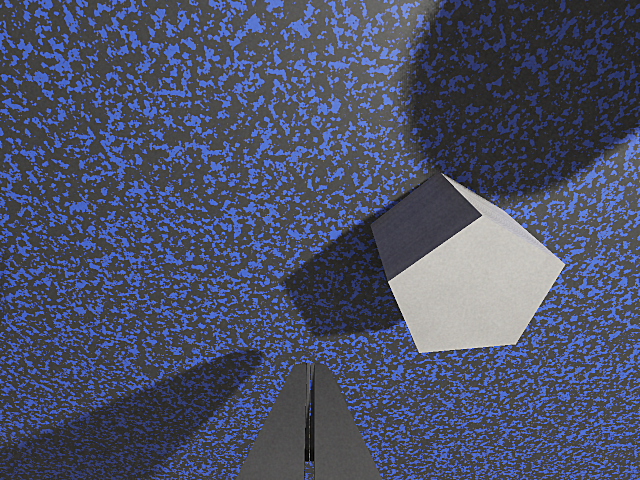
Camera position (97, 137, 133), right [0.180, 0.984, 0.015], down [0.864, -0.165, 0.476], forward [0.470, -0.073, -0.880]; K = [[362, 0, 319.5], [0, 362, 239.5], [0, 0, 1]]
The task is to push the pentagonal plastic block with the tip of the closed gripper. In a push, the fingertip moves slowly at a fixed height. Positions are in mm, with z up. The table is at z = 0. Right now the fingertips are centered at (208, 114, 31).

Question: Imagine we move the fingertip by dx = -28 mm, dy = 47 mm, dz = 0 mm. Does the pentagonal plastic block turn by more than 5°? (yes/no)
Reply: no

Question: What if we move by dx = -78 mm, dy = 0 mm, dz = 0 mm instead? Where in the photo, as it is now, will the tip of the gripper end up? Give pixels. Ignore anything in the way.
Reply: (259, 183)

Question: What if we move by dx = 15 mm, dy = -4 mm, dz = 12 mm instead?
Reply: (307, 420)
